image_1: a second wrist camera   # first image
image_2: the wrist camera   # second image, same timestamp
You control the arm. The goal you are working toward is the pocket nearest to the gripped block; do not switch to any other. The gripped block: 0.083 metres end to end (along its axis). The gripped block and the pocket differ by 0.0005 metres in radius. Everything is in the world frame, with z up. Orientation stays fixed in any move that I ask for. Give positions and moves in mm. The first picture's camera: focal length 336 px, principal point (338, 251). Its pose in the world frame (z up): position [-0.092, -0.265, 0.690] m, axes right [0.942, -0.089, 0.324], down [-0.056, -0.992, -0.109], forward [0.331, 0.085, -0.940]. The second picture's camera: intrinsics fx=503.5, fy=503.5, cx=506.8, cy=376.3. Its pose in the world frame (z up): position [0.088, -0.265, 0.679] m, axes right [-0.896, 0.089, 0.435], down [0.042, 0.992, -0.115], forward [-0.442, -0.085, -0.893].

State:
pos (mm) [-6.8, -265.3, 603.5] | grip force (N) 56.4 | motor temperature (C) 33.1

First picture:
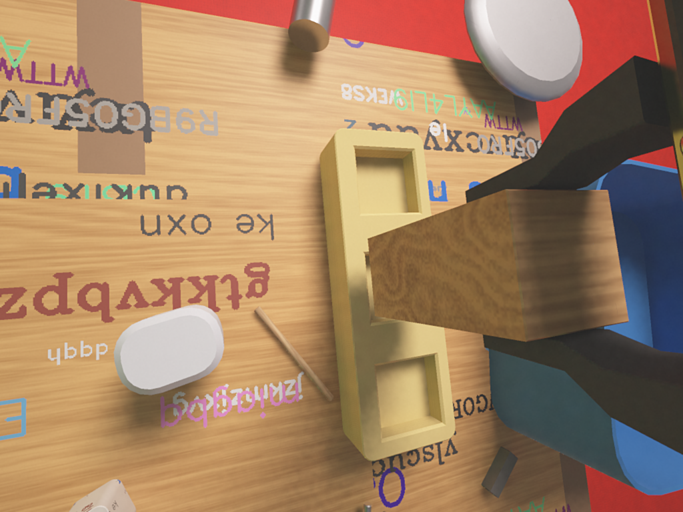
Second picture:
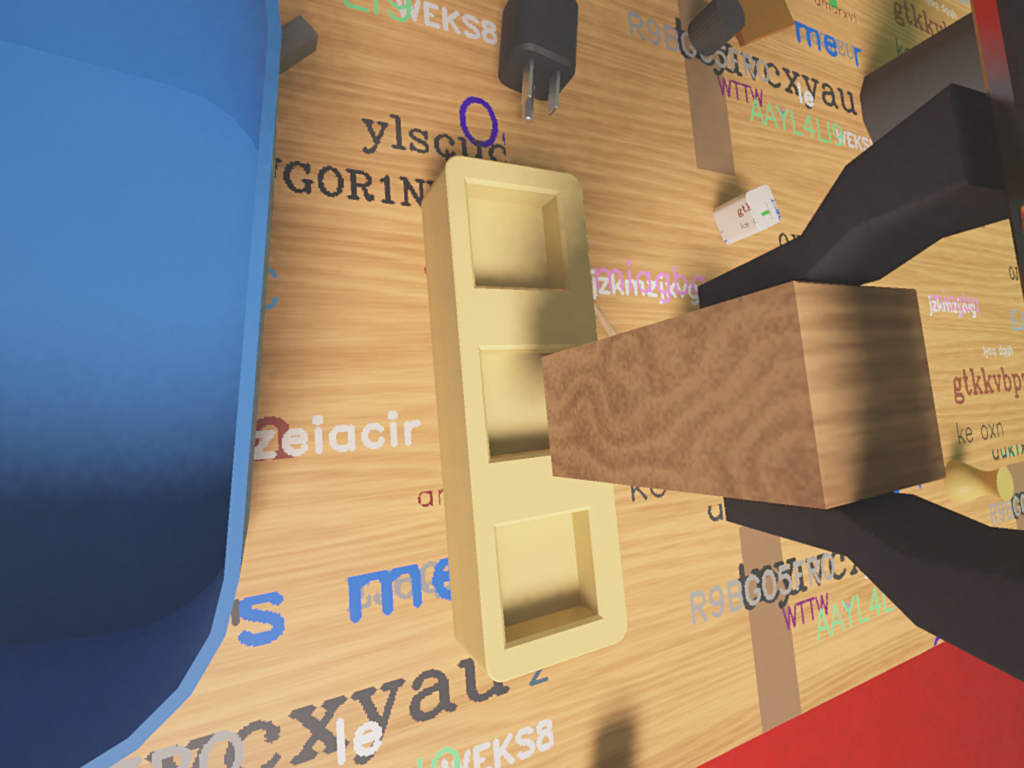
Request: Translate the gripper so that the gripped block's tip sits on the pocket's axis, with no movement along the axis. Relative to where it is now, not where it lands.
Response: [8.9, -6.0, 0.0]
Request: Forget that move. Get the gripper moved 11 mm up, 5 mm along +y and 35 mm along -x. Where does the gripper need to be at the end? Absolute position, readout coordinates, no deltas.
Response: [-41.8, -260.3, 614.5]
